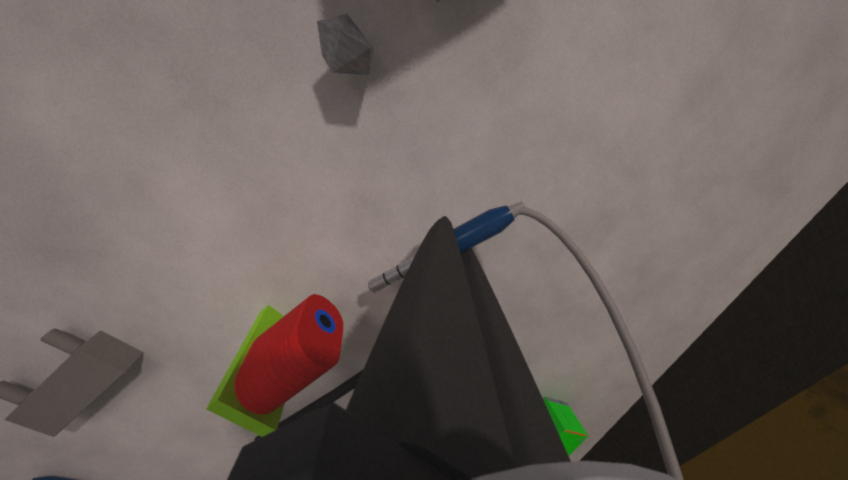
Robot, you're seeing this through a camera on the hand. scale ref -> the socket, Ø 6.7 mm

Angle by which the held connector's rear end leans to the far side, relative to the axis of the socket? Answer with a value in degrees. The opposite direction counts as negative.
-4
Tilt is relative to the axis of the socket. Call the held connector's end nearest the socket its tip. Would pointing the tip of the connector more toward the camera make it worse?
No
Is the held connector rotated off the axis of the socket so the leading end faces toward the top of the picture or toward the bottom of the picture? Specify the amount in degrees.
Up, 9°
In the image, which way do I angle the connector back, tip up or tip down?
Tip down
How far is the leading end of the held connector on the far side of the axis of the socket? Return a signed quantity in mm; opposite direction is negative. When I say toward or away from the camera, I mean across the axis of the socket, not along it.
12.4
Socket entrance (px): [325, 321]
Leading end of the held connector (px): [370, 287]
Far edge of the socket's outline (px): [328, 318]
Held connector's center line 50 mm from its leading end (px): [465, 236]
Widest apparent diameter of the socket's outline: 15 px
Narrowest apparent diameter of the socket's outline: 9 px
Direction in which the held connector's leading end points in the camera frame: [-0.86, 0.47, 0.22]
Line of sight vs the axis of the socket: 59°
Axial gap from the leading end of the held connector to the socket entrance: 20.8 mm
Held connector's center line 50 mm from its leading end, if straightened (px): [456, 221]
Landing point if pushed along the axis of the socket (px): [337, 312]
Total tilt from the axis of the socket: 10°
